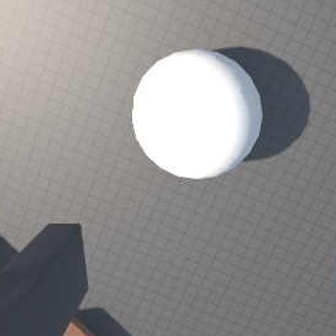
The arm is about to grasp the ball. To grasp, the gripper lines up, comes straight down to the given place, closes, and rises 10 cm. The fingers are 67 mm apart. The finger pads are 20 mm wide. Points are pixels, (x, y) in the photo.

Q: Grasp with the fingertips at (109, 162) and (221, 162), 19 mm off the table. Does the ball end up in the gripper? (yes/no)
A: no
